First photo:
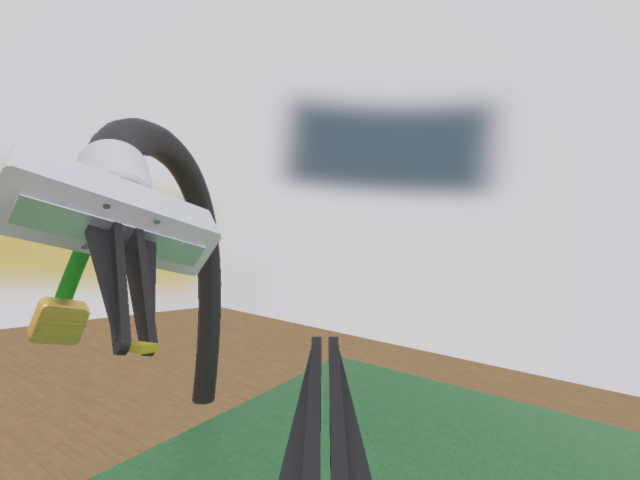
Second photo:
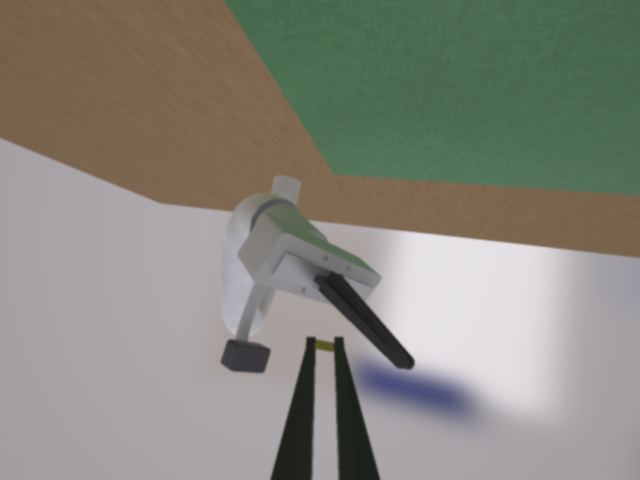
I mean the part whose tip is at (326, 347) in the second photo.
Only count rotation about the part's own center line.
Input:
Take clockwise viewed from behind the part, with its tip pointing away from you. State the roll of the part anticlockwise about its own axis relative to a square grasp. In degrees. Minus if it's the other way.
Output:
-11

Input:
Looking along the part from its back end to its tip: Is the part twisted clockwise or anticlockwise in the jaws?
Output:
clockwise

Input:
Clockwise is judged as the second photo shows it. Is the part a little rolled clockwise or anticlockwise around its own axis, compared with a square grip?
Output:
clockwise
